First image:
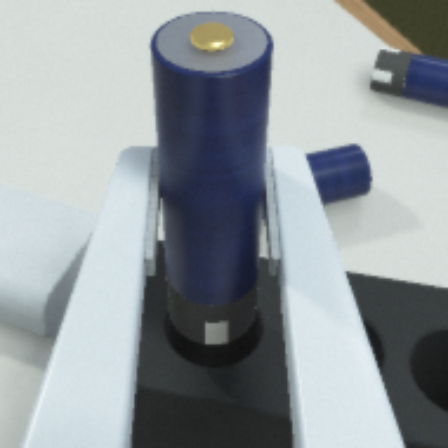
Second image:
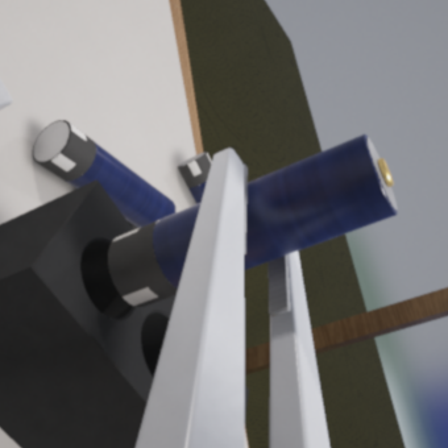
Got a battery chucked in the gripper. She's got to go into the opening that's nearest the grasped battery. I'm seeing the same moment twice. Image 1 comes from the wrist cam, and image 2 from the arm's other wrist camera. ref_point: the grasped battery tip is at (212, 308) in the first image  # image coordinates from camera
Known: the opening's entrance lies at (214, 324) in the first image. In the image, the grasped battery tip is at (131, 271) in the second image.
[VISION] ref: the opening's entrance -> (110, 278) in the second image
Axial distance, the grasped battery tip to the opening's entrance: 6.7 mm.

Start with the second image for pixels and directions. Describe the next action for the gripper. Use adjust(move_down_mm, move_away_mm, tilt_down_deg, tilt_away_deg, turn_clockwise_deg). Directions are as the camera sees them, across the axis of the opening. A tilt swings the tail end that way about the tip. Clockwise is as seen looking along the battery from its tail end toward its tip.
adjust(-0.3, 0.8, 0, 0, 0)
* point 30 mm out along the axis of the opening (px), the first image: (214, 229)
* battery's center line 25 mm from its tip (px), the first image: (212, 226)
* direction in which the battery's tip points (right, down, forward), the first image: [0.00, 0.75, 0.67]
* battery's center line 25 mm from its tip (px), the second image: (218, 237)
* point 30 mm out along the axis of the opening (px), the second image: (212, 238)
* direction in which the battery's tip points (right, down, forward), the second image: [-0.88, 0.35, 0.31]
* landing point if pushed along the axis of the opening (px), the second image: (109, 280)
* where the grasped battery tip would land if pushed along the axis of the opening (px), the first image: (212, 327)
